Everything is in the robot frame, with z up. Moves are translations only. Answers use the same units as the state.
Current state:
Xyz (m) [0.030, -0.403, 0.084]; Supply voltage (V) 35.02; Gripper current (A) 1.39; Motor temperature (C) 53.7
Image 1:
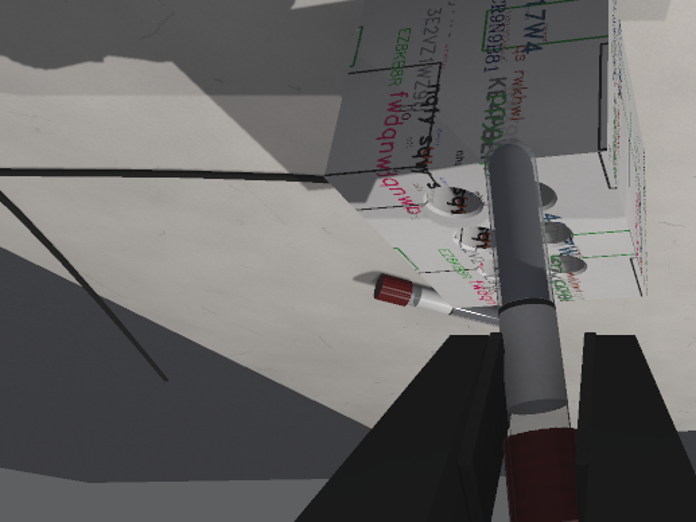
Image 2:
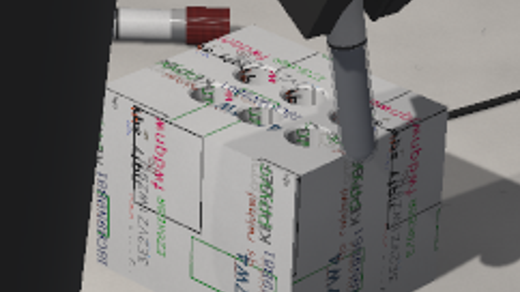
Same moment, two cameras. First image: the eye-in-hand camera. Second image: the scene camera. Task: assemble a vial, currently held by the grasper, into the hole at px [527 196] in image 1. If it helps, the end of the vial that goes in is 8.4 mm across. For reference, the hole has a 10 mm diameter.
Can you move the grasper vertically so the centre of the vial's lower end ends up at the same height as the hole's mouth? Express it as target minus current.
[0.000, 0.000, 0.000]

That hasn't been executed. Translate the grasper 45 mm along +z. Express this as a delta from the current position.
[0.000, 0.000, 0.045]
